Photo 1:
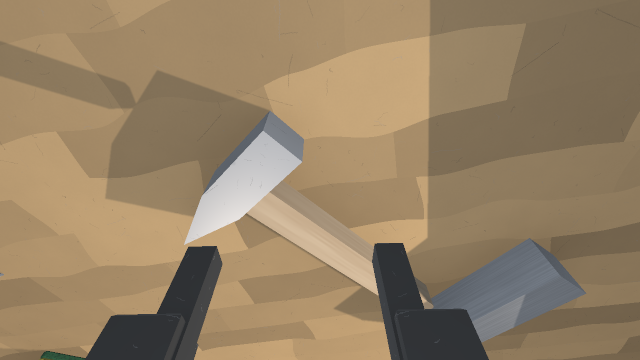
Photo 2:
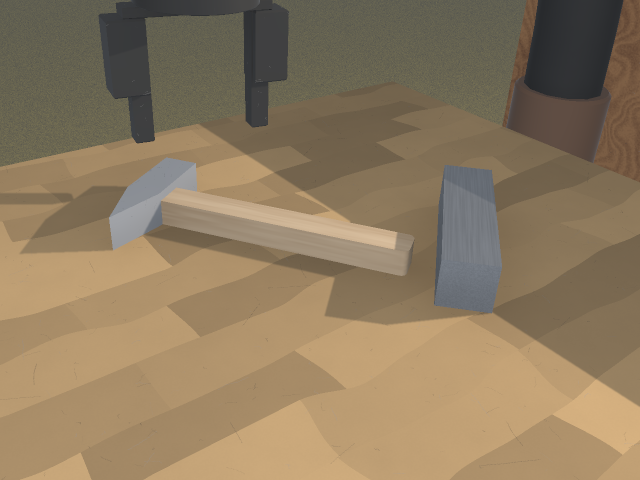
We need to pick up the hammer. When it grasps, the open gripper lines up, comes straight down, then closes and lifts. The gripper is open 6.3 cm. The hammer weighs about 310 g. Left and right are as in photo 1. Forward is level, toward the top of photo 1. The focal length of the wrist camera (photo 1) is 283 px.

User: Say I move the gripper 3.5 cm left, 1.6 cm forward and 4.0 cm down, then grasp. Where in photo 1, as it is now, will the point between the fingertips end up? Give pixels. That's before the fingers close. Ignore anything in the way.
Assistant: (228, 167)

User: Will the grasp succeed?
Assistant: No
